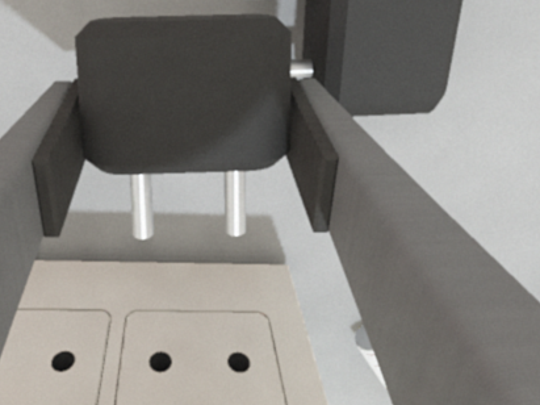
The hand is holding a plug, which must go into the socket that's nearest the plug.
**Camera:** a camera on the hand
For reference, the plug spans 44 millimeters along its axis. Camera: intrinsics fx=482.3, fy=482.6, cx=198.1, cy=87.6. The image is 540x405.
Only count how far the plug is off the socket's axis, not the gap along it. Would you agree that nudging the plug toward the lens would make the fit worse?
Yes
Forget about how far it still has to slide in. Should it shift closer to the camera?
No
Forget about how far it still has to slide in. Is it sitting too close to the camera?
Yes
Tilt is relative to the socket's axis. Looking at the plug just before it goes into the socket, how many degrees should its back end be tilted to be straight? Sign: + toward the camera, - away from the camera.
+11.5°
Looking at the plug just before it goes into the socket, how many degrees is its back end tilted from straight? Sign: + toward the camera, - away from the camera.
-11.5°
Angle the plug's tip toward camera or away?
away
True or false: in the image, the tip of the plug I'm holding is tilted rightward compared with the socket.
True
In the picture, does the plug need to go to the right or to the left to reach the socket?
It needs to go to the right.
